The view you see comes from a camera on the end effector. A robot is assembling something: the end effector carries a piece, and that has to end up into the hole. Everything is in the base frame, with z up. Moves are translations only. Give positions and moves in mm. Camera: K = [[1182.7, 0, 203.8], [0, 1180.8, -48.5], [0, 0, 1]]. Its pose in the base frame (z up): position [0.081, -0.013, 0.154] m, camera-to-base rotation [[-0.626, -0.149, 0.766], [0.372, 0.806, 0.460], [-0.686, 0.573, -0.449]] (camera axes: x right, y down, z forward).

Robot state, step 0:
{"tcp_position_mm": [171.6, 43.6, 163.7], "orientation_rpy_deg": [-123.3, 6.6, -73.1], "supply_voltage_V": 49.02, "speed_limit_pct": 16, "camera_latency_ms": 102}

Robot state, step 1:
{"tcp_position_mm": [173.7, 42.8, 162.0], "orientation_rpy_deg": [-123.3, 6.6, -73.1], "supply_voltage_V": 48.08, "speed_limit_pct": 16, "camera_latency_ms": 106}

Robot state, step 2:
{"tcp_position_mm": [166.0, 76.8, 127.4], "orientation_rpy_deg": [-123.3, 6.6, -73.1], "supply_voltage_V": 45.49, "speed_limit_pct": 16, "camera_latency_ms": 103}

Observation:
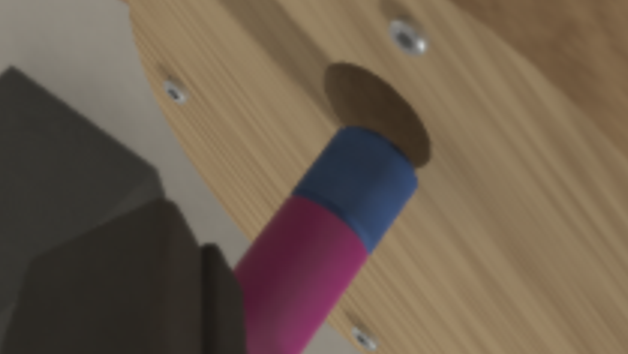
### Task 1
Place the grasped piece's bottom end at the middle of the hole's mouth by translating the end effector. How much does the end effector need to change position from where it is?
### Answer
[-0.7, -5.1, -0.7]
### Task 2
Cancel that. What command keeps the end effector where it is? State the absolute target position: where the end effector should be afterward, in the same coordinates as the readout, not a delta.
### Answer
[166.0, 76.8, 127.4]
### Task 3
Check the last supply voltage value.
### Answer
45.49 V
